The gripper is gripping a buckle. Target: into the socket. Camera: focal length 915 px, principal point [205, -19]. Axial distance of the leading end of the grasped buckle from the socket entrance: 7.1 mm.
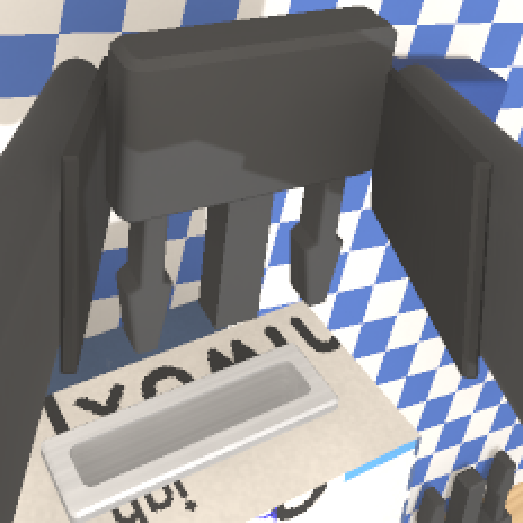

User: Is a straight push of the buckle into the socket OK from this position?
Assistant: Not yet. Roll the buckle 4 deg counterclockwise, as seen from its back end. Shift the buckle 3.1 mm left and 10.7 mm towards the camera. Then guide it straight in.

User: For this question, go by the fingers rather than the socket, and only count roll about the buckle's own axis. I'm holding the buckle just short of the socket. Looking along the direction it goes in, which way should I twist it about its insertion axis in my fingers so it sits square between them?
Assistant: Clockwise

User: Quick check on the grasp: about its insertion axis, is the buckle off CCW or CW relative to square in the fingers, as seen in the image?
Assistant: CCW

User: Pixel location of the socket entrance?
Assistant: [195, 418]

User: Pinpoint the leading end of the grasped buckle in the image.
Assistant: [227, 313]

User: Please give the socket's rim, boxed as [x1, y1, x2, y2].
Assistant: [66, 358, 314, 489]

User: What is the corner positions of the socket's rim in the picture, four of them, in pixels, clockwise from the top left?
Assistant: [66, 447], [288, 358], [314, 391], [85, 489]

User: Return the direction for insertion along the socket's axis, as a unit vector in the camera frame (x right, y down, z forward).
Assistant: [-0.05, 0.92, 0.40]

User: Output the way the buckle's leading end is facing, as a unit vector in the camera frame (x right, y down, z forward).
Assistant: [-0.08, 0.92, 0.38]

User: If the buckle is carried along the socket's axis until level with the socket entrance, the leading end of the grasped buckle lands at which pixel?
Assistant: [224, 354]
